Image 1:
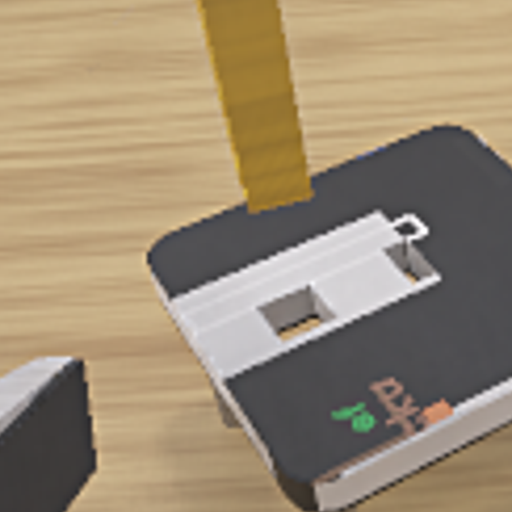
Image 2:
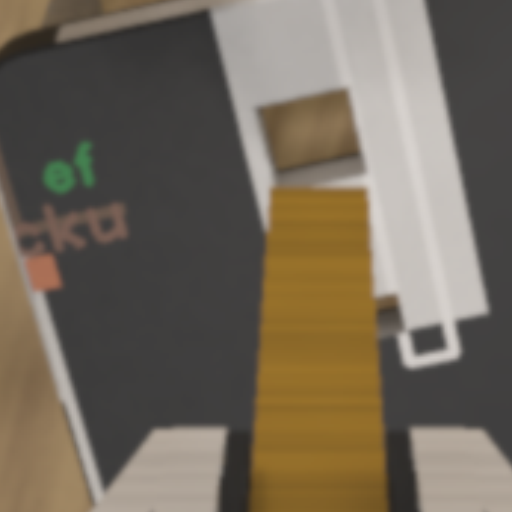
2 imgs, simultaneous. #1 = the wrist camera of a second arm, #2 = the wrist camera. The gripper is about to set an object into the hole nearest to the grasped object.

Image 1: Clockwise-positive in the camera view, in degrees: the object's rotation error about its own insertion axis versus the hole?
13°
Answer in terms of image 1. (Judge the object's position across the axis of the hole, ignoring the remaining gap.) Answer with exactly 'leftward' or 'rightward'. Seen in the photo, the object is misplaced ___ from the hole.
rightward
